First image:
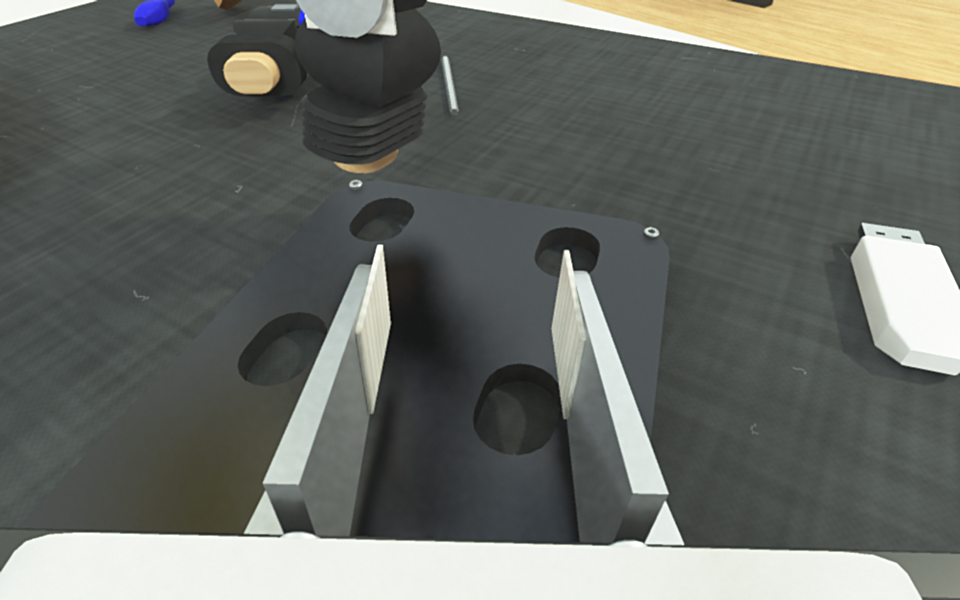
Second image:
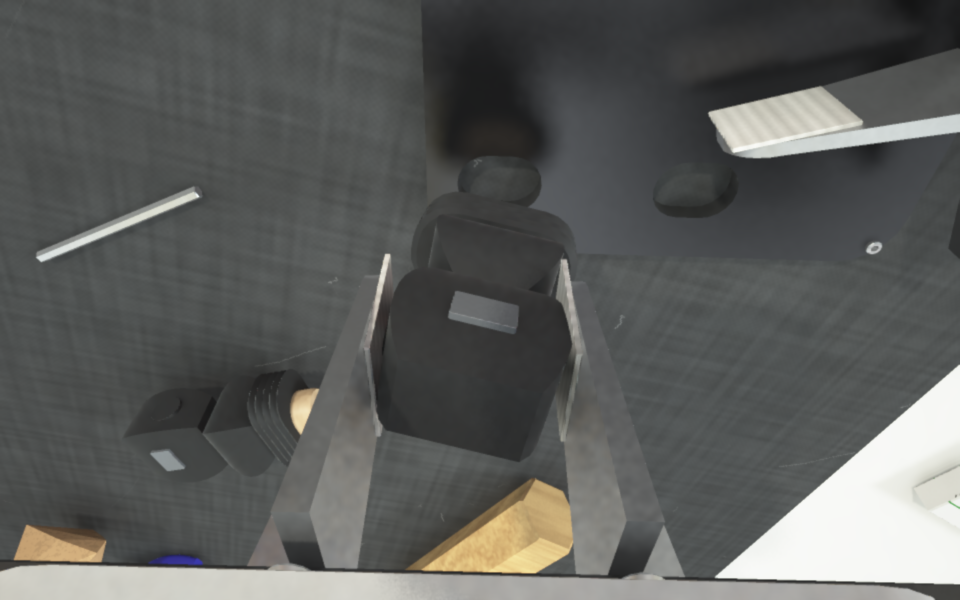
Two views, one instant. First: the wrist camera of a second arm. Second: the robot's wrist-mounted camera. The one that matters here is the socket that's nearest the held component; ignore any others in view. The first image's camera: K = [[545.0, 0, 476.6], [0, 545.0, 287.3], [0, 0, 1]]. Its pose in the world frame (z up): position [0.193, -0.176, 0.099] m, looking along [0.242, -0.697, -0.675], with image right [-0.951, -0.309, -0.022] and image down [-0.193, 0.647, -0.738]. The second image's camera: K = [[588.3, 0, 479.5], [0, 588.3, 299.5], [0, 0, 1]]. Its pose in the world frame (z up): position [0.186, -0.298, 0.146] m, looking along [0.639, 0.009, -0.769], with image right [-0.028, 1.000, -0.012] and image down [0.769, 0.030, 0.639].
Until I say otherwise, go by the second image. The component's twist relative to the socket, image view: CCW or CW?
CW
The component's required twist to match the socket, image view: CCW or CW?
CCW
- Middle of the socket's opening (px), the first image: (382, 218)
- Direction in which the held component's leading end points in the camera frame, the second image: [0.11, -0.48, 0.87]
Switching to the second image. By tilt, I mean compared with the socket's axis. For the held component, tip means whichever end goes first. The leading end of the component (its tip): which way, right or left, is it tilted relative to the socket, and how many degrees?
Right, 5°
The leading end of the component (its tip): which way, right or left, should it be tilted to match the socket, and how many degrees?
Left, 5°
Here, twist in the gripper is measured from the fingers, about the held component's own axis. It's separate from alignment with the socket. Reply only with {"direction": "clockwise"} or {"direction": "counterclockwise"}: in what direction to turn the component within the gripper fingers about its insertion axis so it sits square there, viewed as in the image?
{"direction": "counterclockwise"}
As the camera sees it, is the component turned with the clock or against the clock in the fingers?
with
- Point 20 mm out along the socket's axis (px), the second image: (500, 226)
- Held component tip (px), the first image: (365, 157)
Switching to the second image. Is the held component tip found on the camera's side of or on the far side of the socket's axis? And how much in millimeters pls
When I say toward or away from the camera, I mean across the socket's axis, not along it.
Far side, 2.2 mm
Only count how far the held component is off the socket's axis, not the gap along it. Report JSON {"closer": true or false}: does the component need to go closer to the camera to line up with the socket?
{"closer": true}
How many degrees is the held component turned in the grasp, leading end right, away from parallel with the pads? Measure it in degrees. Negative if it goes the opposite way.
6
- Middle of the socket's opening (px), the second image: (499, 185)
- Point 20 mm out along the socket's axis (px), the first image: (371, 156)
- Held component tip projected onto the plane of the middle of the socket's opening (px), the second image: (498, 192)
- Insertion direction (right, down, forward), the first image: [0.02, 0.74, 0.67]
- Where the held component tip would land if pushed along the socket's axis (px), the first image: (375, 216)
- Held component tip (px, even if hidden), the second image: (499, 232)
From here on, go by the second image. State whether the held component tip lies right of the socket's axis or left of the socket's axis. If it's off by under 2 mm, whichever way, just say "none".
none
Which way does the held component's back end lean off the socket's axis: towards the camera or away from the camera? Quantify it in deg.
Towards, 11 deg
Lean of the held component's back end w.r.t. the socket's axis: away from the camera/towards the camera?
Towards
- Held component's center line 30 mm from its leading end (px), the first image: (371, 41)
